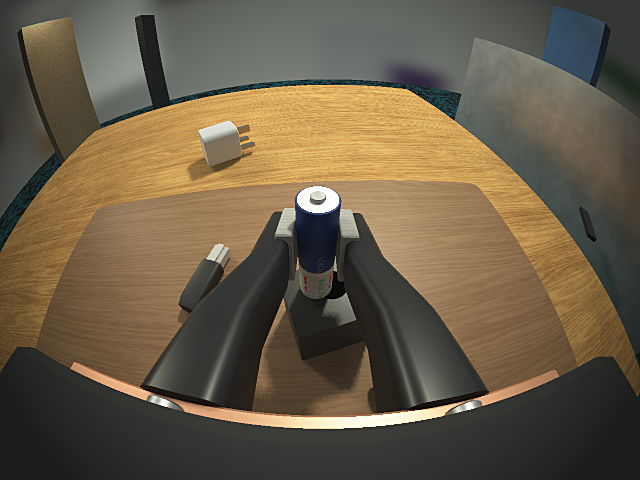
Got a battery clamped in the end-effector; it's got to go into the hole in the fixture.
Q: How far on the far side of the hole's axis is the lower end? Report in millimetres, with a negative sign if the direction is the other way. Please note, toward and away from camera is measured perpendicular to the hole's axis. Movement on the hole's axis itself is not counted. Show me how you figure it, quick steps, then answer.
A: Lower end at [315, 285], hole at [331, 284]
Gap along the axis ≈ 2.4 mm
Pushed straight in, it lands at [315, 288]
Its miss has a component of 4.8 px toward the camera
Scale that way ≈ 1.83 px/mm
Offset = 4.8 / 1.83 = 2.6 mm
So: -2.6
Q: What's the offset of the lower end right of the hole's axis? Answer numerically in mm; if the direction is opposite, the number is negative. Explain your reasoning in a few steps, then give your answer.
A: Lower end at [315, 285], hole at [331, 284]
Gap along the axis ≈ 2.4 mm
Pushed straight in, it lands at [315, 288]
Its miss has a component of 15.3 px left
Scale that way ≈ 2.15 px/mm
Offset = 15.3 / 2.15 = 7.1 mm
So: -7.1
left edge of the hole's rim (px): [314, 283]
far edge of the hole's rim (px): [332, 270]
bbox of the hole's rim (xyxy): [314, 270, 348, 299]
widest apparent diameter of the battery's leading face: 31 px
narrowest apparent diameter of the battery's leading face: 26 px
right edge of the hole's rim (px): [348, 285]
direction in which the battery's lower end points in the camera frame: [-0.03, 0.65, 0.76]
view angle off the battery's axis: 31°
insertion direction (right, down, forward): [-0.02, 0.65, 0.76]
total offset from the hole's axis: 7.6 mm
